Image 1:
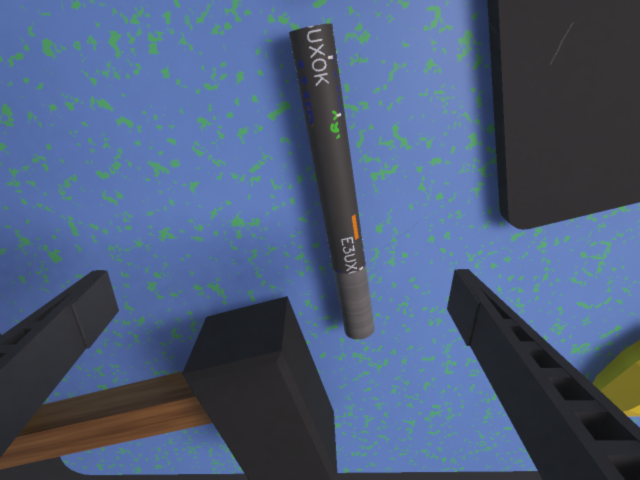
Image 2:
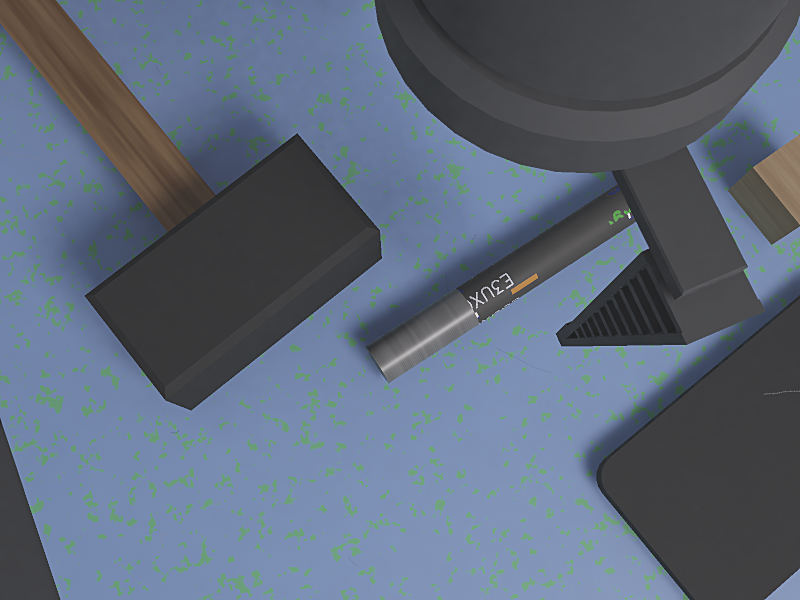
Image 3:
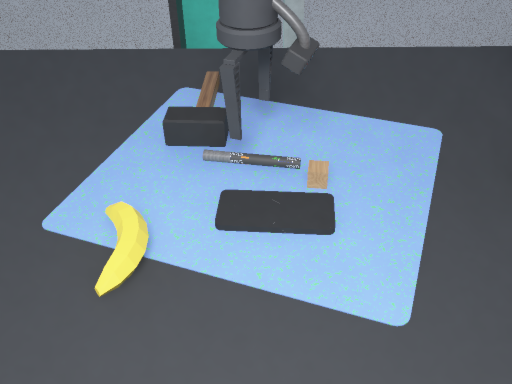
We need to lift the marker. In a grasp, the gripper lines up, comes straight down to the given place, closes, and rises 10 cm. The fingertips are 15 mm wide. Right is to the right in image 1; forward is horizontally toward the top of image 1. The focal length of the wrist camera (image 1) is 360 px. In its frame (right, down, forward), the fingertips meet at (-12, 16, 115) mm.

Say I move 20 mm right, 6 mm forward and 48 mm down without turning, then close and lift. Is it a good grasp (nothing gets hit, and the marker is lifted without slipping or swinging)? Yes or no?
No

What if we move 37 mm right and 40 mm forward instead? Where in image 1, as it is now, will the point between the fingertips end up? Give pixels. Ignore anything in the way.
(413, 165)

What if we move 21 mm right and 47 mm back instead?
(344, 394)
